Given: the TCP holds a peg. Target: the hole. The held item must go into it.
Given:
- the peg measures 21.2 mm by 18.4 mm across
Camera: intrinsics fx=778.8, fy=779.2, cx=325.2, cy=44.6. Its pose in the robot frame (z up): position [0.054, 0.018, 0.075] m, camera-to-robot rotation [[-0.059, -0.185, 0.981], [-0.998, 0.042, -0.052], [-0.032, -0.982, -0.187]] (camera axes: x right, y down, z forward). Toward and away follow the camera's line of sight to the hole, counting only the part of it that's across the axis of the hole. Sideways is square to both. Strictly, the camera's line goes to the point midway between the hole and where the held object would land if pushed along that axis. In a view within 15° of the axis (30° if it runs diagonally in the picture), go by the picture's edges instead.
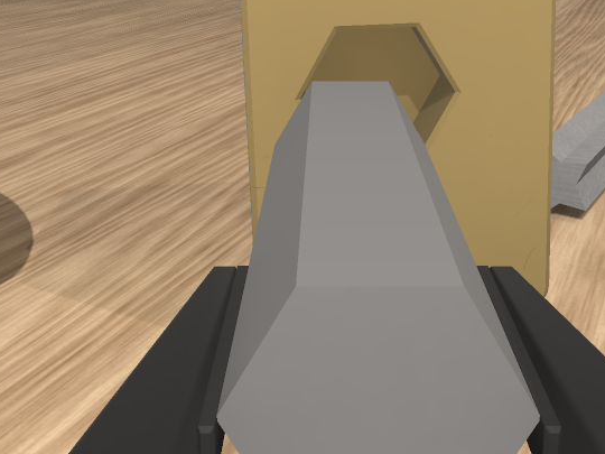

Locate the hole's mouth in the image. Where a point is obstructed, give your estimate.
(378, 96)
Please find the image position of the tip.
(349, 144)
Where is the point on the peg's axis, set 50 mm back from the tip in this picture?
(369, 333)
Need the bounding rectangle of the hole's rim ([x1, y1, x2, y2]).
[304, 28, 451, 162]
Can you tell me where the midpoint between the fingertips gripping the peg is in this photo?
(362, 284)
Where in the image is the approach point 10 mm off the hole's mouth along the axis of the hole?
(387, 113)
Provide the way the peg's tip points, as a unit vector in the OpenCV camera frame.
[0.00, -0.17, 0.99]
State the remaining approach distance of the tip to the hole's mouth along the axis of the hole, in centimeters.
1.25 cm
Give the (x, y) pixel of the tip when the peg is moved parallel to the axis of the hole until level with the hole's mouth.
(342, 119)
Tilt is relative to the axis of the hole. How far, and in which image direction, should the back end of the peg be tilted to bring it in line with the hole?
3° to the right
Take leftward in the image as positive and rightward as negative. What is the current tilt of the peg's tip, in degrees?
-3°
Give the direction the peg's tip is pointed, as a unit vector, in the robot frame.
[1.00, -0.06, -0.02]
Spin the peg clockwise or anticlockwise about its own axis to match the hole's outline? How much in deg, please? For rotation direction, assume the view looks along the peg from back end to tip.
Anticlockwise, 2°
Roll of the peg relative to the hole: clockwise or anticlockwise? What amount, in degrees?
Clockwise, 2°
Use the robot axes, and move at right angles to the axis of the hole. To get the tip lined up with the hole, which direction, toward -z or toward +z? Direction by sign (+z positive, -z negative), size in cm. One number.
0.35
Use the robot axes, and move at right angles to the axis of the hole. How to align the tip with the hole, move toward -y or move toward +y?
-y
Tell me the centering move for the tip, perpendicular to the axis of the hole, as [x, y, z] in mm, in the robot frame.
[0.0, -5.7, 3.5]
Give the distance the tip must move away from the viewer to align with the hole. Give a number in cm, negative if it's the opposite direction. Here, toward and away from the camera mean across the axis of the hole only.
-0.14
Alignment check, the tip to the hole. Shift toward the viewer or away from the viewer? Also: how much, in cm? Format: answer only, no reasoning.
Toward, 0.14 cm
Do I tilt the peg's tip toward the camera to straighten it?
Yes.
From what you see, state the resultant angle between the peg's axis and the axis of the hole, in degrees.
4°
